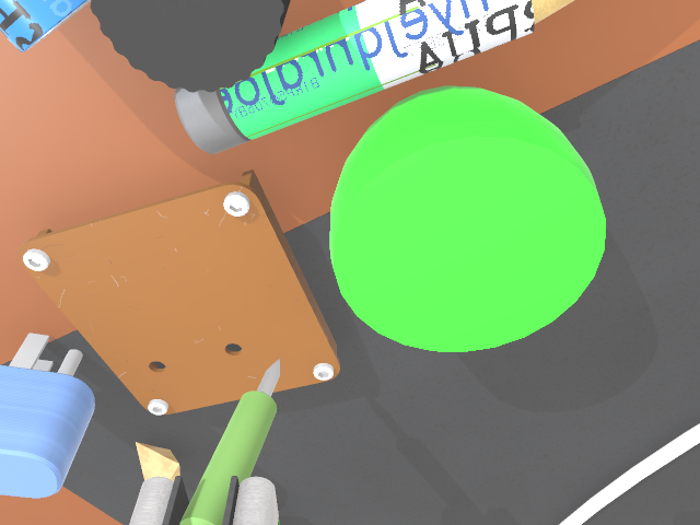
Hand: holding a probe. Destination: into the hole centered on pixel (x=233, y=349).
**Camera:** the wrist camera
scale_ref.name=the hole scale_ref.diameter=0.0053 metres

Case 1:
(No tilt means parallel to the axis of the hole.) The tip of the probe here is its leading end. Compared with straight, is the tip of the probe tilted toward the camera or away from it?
The tip is tilted 5° away from the camera.
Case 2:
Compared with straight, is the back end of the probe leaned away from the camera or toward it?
Toward the camera
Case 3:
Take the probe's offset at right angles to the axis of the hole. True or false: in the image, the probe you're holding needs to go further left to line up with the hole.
True
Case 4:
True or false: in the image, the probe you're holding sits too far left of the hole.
False
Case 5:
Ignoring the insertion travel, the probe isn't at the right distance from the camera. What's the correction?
Move it farther from the camera.
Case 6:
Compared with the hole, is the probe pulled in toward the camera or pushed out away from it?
Pulled in
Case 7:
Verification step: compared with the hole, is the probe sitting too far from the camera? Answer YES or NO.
NO
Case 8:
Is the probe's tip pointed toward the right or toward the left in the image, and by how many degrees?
Toward the right, 12°
